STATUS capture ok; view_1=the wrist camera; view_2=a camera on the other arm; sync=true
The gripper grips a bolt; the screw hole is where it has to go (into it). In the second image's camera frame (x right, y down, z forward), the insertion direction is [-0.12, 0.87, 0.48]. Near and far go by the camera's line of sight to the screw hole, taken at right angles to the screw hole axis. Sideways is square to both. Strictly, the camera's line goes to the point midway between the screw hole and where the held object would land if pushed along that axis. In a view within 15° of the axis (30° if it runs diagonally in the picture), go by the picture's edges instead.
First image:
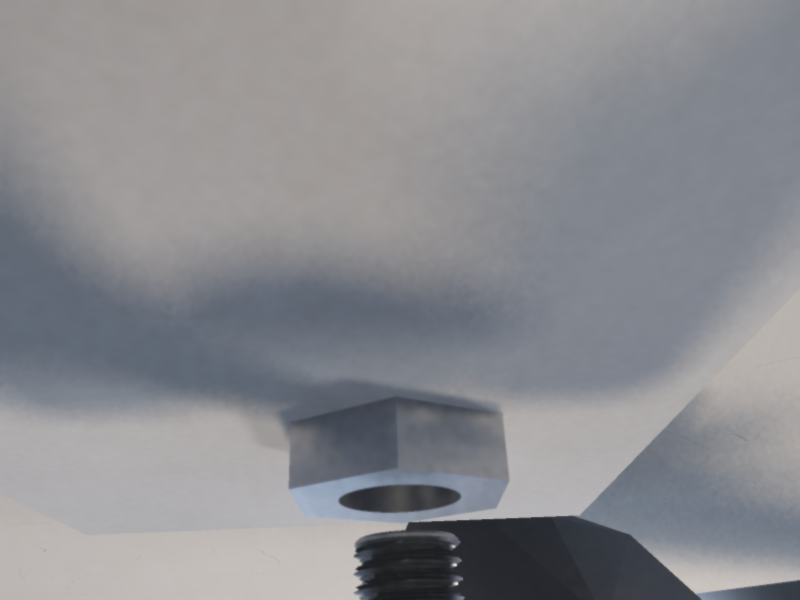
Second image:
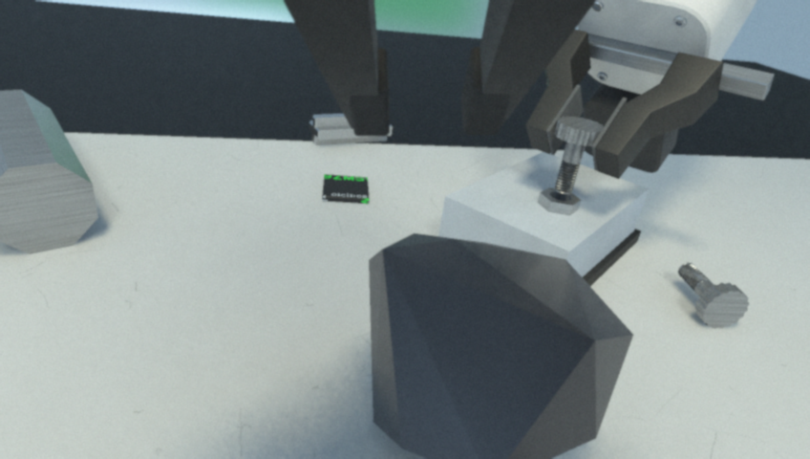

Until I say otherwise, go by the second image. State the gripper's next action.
It's lined up and straight, so push it straight in.
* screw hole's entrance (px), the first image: x=399, y=499
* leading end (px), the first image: x=406, y=539
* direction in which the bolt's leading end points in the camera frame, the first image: [-0.04, -0.88, 0.47]
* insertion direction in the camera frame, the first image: [-0.04, -0.88, 0.47]
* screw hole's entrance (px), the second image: x=560, y=196
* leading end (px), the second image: x=562, y=190
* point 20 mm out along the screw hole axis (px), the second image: x=572, y=153
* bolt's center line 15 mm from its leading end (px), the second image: x=572, y=158
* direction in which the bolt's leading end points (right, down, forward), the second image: [-0.12, 0.87, 0.48]
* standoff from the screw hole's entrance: 2.9 mm
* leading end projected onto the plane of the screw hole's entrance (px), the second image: x=561, y=196
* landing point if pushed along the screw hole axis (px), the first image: x=404, y=499
